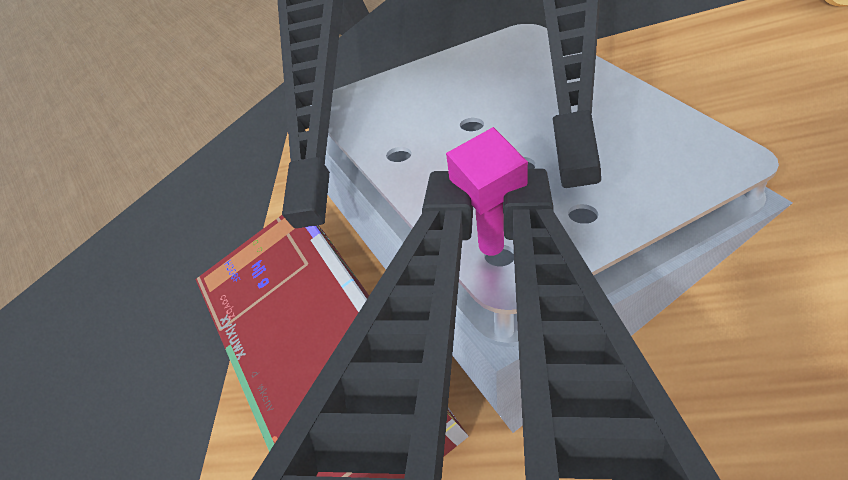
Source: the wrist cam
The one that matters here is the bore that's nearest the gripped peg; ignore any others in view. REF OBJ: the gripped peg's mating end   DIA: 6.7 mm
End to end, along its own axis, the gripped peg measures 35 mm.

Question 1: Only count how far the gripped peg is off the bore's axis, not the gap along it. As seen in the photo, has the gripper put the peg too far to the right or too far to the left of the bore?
It has put it too far to the left.
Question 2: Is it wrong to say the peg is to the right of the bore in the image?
Yes
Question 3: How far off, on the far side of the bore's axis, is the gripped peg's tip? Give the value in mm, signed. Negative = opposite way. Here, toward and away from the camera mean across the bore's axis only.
+0.4
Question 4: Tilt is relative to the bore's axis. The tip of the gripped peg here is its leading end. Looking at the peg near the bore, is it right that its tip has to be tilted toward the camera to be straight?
Yes
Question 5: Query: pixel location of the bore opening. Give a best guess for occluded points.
(499, 255)
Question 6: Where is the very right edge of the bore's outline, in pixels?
(515, 254)
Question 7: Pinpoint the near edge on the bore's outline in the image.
(500, 266)
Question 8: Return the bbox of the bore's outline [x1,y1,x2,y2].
[484, 244, 515, 266]
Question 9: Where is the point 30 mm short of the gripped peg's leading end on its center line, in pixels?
(487, 171)
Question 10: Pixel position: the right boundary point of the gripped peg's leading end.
(504, 244)
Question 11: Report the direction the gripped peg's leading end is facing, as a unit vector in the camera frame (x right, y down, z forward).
[0.11, 0.55, 0.83]
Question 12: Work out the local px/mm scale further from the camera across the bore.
2.7
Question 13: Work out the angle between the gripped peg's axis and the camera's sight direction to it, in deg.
33°
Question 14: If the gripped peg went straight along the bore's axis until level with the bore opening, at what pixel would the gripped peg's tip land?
(491, 254)
